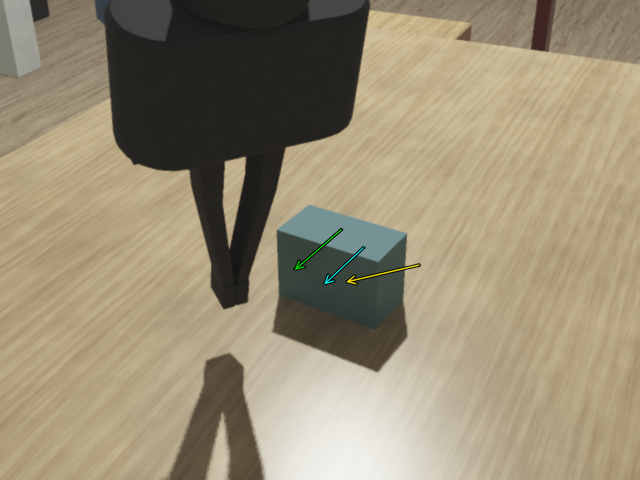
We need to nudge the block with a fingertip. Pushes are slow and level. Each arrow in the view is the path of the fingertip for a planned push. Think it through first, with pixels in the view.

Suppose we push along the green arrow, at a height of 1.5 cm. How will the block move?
Center of mass: (341, 265)
Path: (341, 229) to (295, 269)
Looking along the push, its line passes 2.9 cm right of the center of mass.
Pushing on the right turns it counterclockwise.
Answer: It slides, and turns counterclockwise by about 50° (seen from above).
